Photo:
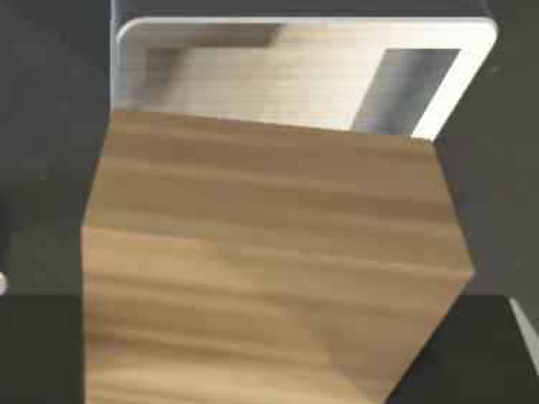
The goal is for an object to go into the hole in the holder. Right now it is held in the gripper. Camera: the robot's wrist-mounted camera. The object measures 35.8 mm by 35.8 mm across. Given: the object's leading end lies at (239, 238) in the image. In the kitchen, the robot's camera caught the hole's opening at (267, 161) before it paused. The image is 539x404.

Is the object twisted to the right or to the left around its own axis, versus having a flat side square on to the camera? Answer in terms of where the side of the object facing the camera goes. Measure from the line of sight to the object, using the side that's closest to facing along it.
Right
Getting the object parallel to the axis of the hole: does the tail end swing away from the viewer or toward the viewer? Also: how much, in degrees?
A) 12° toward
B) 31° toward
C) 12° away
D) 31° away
C
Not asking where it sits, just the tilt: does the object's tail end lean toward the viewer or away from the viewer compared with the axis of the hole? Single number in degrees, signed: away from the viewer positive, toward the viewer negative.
-12
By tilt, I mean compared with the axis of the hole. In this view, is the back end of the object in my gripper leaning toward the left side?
Yes
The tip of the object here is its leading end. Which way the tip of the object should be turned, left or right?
It should be turned to the left.
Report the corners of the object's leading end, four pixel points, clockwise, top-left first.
(113, 107), (431, 138), (333, 336), (107, 307)
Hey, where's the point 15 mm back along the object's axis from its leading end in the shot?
(237, 322)
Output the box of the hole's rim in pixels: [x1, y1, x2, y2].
[133, 48, 462, 239]
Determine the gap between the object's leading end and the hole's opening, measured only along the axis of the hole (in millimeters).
13.2
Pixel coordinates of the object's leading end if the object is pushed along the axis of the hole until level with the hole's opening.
(229, 166)
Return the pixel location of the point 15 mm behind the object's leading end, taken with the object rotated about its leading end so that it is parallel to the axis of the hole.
(252, 335)
